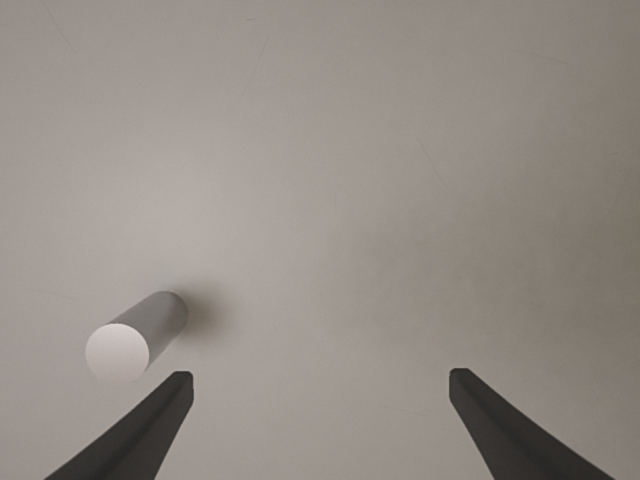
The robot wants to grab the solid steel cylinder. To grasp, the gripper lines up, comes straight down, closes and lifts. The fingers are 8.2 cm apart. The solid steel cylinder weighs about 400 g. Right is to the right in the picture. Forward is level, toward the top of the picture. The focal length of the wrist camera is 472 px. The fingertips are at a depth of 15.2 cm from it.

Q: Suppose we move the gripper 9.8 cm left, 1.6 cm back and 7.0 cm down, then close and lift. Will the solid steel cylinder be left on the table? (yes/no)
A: yes

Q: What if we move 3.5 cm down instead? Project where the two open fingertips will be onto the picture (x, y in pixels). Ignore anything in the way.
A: (216, 349) and (424, 347)

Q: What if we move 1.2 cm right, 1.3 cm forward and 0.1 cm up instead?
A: (229, 348) and (489, 346)

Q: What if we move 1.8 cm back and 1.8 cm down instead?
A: (208, 413) and (433, 411)

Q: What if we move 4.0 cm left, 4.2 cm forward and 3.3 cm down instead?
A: (106, 244) and (323, 242)

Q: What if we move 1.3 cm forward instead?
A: (192, 346) and (450, 343)

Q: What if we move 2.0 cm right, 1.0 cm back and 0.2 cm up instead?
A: (257, 419) and (513, 416)

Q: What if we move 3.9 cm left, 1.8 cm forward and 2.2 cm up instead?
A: (26, 358) and (331, 354)
